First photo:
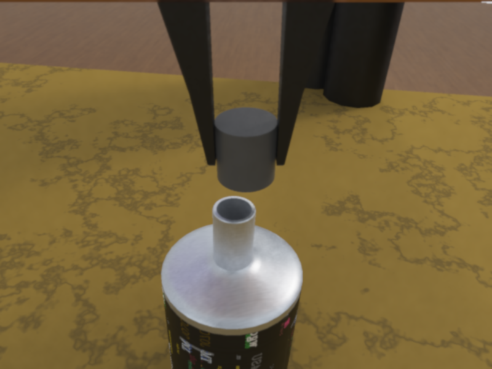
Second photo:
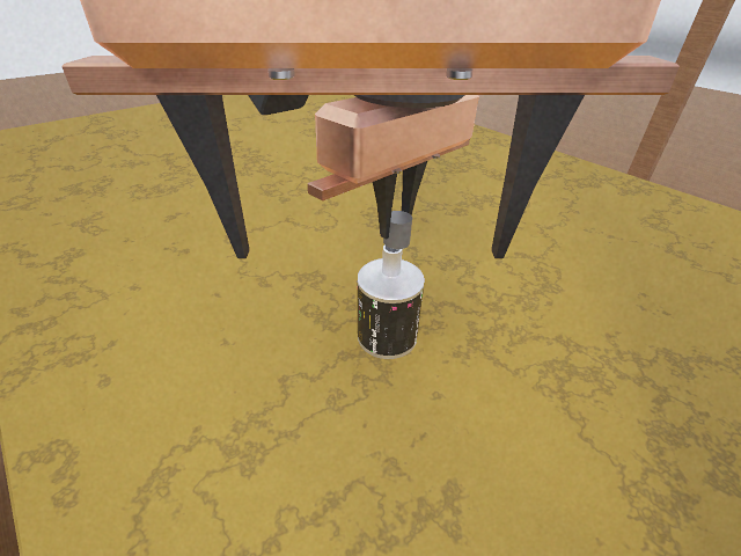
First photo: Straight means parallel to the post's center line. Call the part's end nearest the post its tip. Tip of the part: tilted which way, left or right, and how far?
2° to the right

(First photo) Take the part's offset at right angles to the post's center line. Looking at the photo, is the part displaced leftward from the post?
No

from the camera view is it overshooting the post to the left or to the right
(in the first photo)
to the right

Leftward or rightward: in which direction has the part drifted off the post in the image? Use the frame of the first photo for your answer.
Rightward

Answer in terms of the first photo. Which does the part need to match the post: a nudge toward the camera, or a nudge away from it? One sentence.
It needs a nudge toward the camera.

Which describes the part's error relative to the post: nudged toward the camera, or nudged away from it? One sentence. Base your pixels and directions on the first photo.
It's nudged away from the camera.

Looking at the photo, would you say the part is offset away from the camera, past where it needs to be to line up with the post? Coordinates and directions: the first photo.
Yes
